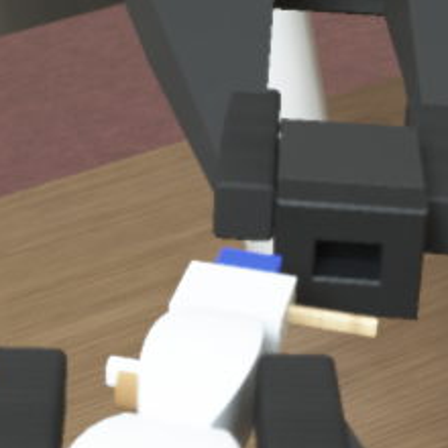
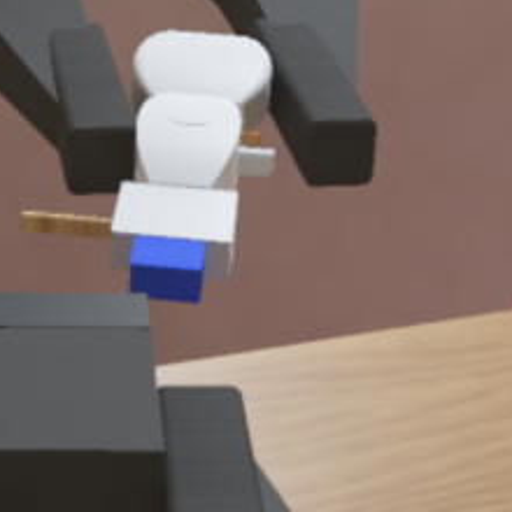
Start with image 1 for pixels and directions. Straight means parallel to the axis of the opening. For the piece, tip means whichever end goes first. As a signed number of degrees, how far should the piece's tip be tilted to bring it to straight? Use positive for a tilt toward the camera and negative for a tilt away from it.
+2°

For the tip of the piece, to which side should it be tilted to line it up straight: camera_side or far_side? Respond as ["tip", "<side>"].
["tip", "camera_side"]

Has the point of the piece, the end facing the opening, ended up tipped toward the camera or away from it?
Away from it

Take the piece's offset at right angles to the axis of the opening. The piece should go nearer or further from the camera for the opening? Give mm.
Further, 3.9 mm.

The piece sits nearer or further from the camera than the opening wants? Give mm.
Nearer, 3.9 mm.

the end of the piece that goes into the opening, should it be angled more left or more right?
left

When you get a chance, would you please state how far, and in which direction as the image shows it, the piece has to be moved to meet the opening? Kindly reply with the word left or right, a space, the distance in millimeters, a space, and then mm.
right 11.3 mm
